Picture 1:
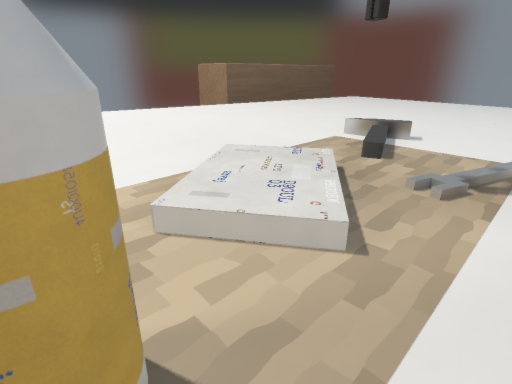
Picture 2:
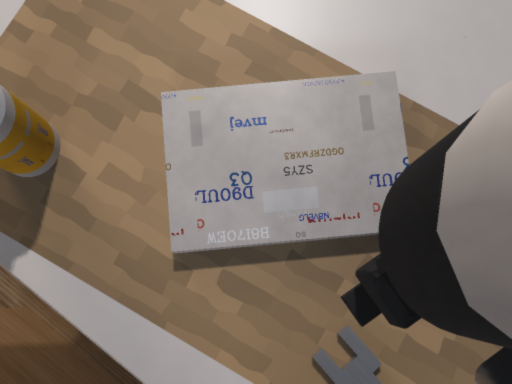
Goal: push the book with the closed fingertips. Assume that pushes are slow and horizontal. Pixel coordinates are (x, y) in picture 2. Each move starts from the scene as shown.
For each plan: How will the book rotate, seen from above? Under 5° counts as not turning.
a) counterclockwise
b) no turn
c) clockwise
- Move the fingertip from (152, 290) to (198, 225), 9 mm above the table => c
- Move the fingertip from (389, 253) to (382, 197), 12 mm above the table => a
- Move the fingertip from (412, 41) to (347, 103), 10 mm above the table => c
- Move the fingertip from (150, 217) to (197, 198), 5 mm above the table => b
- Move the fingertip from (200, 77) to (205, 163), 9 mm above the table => a
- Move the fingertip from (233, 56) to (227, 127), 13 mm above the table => a
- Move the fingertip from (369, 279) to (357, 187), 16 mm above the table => a
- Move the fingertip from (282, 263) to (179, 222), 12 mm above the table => c
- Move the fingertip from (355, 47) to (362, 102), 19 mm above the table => c
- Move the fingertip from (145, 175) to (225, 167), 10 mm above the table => b
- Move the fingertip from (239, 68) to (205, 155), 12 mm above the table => a
